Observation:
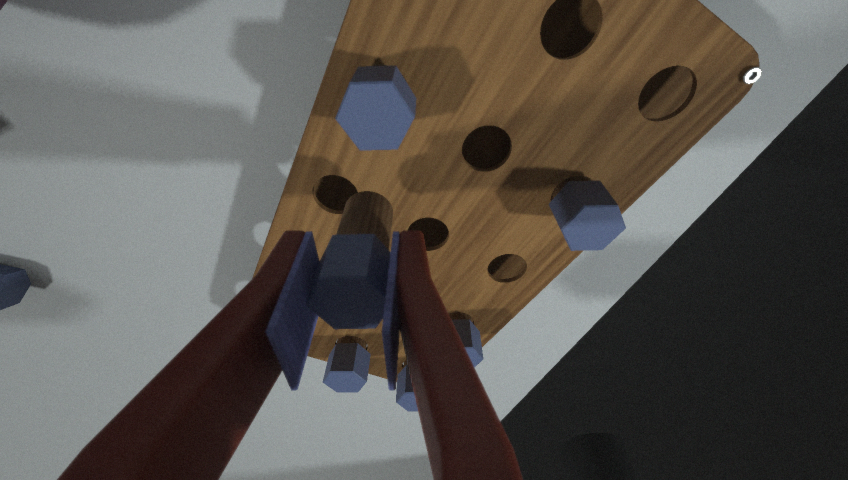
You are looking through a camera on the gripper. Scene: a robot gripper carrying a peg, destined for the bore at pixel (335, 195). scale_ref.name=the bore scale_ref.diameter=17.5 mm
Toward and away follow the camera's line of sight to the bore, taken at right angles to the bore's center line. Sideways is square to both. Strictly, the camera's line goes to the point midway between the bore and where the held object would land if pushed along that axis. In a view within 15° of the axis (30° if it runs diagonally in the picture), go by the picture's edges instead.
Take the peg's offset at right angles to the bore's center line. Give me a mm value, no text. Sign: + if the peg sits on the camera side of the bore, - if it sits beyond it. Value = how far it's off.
10.7

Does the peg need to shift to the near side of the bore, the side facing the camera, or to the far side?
far

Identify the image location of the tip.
(369, 211)

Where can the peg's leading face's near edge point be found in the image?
(375, 192)

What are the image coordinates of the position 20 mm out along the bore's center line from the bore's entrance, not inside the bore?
(324, 226)

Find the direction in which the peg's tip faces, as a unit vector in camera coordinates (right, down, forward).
[0.00, -0.62, 0.79]

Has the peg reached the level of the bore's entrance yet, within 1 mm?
no

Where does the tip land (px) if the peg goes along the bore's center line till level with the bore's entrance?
(375, 182)

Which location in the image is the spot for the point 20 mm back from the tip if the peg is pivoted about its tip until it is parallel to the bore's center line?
(360, 250)
